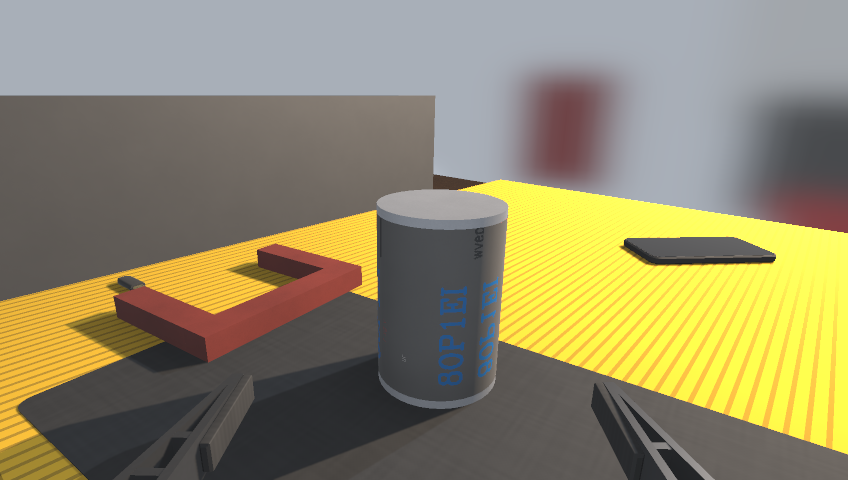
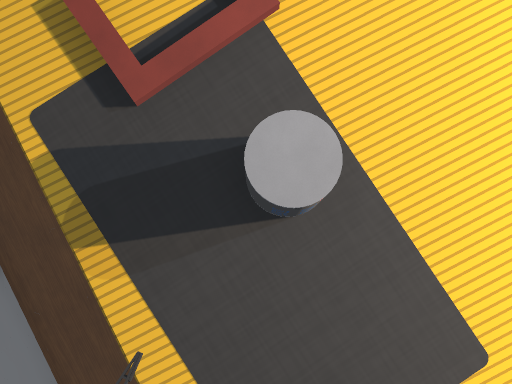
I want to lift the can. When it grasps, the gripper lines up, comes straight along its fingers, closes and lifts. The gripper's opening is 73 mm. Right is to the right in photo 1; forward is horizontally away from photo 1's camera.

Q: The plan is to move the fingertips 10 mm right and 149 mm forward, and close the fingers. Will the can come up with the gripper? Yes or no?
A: No

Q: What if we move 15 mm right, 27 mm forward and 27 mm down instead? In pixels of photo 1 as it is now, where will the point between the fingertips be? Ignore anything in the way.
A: (473, 413)

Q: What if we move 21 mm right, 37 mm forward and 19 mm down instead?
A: (492, 370)
